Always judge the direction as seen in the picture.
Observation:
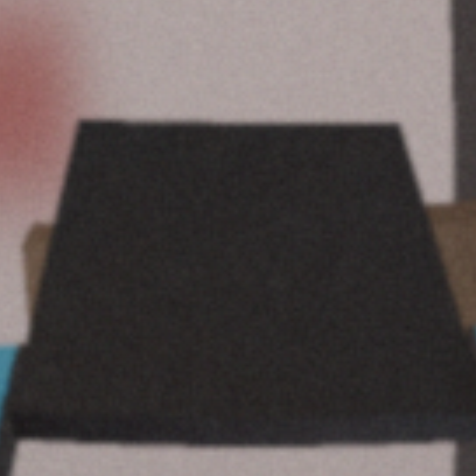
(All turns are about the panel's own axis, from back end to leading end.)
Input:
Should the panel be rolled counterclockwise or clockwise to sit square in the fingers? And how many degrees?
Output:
counterclockwise, 3°
